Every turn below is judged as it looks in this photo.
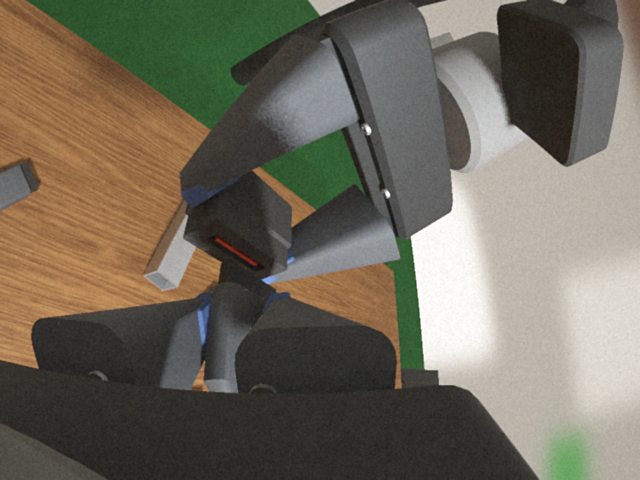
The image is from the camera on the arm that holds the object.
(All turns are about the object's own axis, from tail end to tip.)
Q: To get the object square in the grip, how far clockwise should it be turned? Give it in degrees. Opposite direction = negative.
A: 31
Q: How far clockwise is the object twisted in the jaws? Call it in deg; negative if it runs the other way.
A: -31
